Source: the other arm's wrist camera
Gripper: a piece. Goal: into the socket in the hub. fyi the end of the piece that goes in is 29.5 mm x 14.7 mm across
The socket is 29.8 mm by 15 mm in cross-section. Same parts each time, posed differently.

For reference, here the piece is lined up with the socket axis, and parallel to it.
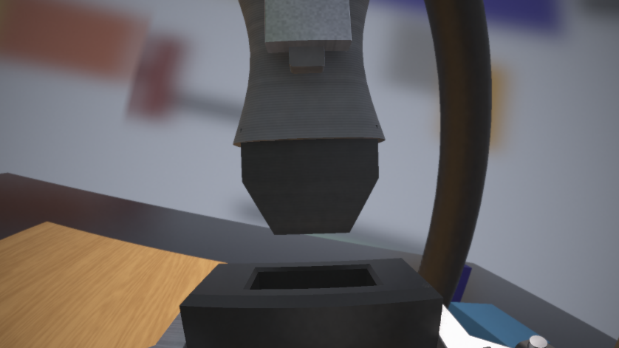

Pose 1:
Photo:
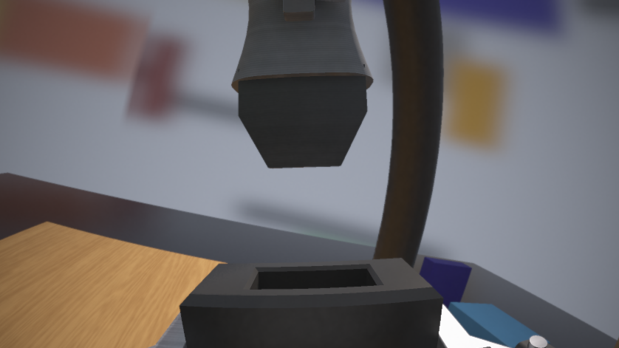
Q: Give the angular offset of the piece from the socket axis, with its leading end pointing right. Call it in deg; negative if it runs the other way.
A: 0
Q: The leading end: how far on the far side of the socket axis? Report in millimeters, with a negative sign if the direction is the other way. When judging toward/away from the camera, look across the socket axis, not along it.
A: 3.8
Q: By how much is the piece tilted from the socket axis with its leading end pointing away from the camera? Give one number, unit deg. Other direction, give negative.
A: 0
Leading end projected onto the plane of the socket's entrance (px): (308, 271)

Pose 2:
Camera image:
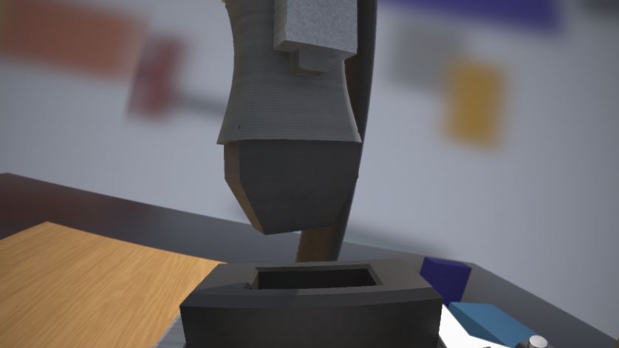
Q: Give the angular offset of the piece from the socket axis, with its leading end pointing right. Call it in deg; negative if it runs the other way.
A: -1
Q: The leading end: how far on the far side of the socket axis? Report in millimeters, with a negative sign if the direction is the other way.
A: 2.5
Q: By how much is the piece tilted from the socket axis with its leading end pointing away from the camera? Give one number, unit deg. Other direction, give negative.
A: 2
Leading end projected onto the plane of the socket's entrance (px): (293, 273)

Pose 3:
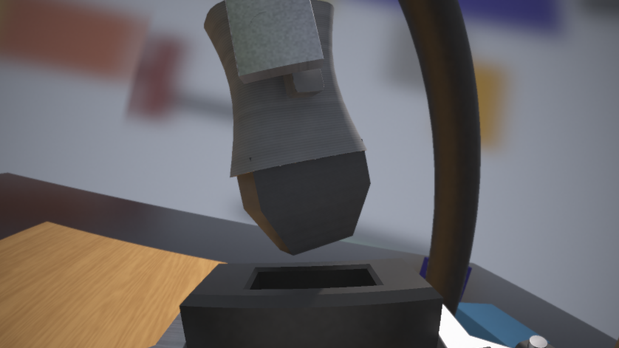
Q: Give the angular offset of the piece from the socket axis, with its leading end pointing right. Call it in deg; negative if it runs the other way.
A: 10
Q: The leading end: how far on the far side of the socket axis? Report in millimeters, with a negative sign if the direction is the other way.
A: 4.7
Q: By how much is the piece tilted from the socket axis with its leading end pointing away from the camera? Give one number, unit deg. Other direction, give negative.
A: 1
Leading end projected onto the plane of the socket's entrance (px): (317, 270)

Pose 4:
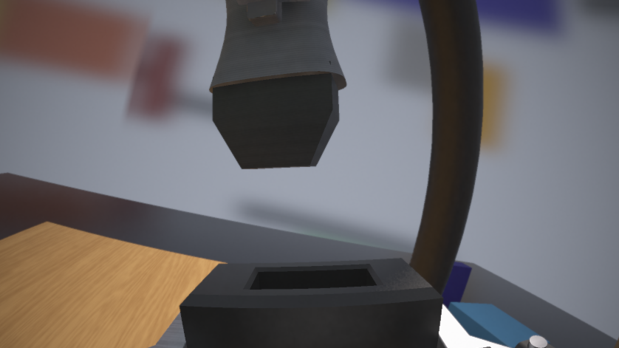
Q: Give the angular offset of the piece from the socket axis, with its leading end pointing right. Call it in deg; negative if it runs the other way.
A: 0
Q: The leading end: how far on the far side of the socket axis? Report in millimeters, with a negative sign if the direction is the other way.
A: 5.2
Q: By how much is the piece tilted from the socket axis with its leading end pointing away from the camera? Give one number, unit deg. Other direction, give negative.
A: 0
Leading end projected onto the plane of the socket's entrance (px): (283, 270)

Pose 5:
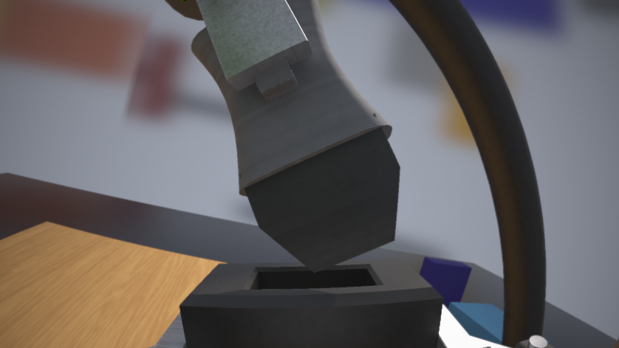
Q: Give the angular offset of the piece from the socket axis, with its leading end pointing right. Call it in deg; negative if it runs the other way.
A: 21
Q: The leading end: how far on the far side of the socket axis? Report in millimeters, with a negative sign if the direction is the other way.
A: -10.1
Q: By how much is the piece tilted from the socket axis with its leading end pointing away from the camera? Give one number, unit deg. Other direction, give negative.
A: -12
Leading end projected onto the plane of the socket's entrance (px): (354, 290)

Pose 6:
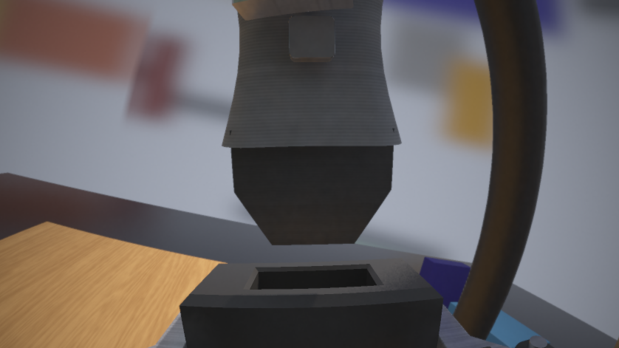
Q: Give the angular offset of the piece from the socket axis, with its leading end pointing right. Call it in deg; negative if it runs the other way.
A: -1
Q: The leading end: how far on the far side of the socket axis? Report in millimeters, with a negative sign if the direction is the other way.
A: -6.5
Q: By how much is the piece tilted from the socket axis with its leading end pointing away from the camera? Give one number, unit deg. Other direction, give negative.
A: 12
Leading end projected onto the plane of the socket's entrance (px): (314, 285)

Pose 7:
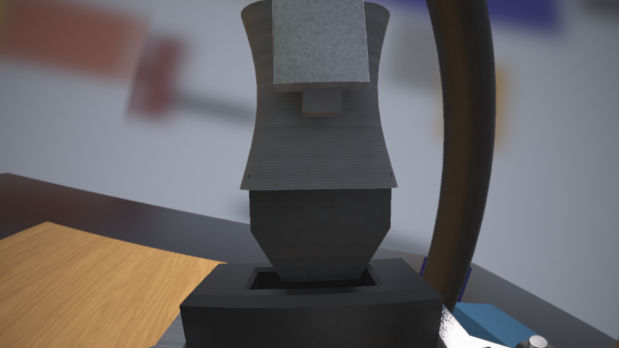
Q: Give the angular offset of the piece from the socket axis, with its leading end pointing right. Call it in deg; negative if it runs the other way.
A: -1
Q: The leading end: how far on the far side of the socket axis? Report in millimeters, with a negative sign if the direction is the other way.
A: -2.6
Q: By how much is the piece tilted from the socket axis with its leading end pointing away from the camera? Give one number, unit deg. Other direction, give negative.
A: 1
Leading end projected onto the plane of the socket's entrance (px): (319, 279)
